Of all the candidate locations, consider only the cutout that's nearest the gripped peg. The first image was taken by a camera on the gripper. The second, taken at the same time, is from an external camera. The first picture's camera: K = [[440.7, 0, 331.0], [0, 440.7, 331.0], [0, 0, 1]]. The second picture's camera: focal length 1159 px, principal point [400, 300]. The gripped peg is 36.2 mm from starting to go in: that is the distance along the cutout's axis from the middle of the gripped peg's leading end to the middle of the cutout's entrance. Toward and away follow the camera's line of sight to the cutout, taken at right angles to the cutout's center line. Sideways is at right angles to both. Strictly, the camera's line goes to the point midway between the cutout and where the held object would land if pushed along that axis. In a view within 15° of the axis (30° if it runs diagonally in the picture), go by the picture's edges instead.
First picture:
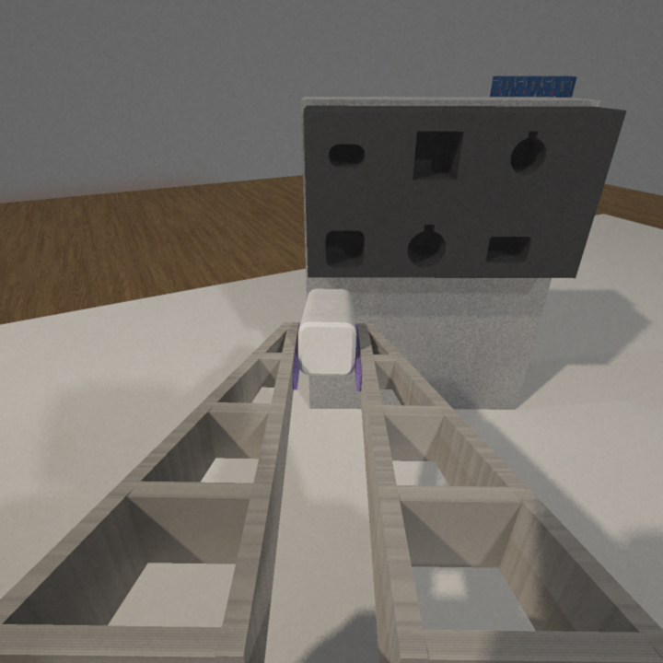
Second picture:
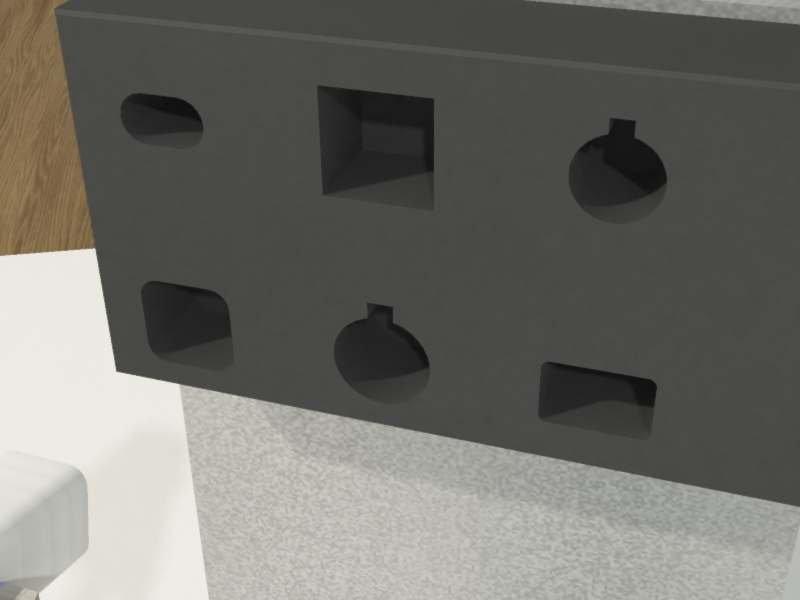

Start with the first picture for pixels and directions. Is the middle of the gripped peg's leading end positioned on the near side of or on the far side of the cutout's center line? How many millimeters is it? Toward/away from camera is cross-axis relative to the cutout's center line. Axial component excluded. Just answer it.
Far side, 10.1 mm
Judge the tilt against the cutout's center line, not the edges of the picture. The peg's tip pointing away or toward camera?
away
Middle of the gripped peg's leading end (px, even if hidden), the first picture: [329, 309]
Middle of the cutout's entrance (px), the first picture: [345, 249]
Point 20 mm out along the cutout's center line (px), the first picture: [346, 266]
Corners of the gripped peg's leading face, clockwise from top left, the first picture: [311, 290], [348, 291], [347, 327], [310, 326]
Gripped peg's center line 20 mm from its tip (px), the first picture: [328, 325]
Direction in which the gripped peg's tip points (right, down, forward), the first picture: [0.01, -0.31, 0.95]
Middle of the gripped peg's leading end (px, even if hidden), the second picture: [46, 500]
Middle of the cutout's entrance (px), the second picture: [187, 326]
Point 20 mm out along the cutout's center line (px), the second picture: [128, 392]
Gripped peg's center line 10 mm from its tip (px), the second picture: [5, 532]
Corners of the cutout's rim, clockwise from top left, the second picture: [138, 277], [227, 292], [235, 374], [150, 358]
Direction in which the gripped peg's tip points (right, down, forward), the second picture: [0.32, -0.31, 0.90]
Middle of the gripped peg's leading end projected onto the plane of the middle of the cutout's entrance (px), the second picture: [161, 369]
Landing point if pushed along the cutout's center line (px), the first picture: [330, 271]
